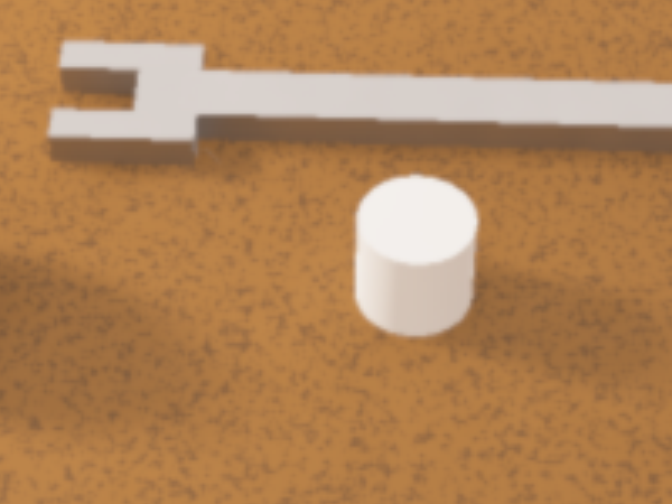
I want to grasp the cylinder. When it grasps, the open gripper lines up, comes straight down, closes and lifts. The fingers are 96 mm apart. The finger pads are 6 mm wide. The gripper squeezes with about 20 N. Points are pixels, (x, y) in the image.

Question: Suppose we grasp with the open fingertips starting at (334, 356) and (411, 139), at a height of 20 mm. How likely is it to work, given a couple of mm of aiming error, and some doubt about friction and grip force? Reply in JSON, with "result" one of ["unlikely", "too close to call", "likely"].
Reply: {"result": "too close to call"}
